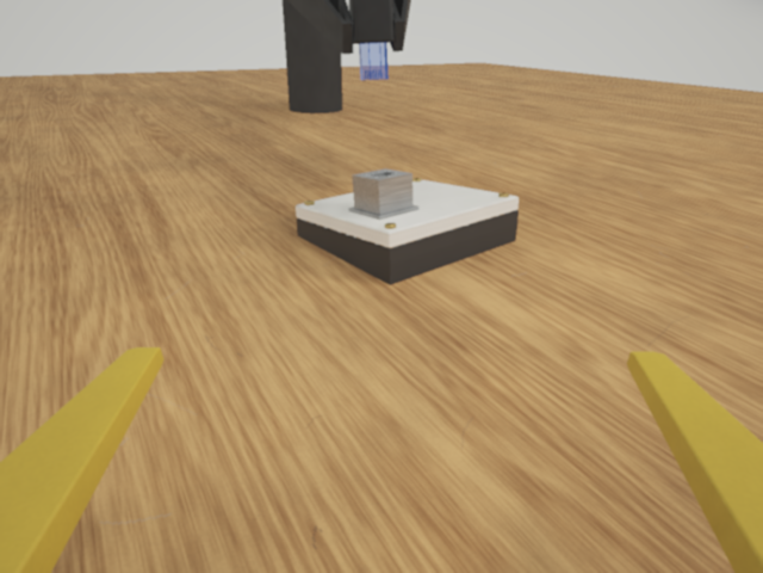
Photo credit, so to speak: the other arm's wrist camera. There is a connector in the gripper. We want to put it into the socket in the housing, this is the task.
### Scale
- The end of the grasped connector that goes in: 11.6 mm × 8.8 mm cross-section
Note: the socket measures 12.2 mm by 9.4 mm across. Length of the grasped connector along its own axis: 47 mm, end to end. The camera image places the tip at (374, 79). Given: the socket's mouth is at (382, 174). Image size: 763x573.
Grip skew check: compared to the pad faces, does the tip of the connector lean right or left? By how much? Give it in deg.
0°

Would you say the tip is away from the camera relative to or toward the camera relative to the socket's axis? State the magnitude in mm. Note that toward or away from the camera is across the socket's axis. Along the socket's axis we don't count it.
Unclear from this view: somewhere between 1.0 mm toward and 12.0 mm away. I'd look again from closer, or from another side.

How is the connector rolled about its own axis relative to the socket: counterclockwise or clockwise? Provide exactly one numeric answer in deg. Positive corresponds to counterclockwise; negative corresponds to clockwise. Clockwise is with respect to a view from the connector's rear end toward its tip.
-29

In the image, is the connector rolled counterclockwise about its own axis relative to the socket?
No

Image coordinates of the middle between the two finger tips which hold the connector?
(373, 38)

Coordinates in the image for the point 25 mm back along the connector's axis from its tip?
(371, 17)

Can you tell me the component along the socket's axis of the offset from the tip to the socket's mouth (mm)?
42.2 mm

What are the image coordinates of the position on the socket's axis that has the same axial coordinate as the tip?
(377, 79)

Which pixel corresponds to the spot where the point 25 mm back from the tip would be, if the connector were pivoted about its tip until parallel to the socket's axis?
(371, 17)

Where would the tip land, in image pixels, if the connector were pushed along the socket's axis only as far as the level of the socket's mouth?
(379, 174)

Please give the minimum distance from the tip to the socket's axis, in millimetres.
1.5 mm
